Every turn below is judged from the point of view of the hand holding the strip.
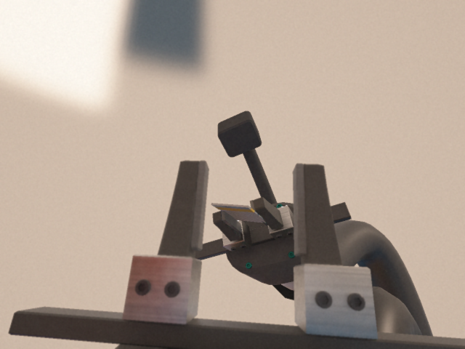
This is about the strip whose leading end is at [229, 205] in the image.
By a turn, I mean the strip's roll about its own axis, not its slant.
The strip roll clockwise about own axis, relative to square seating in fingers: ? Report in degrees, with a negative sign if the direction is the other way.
-22
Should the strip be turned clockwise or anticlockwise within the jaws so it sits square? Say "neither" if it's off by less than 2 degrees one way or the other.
Clockwise
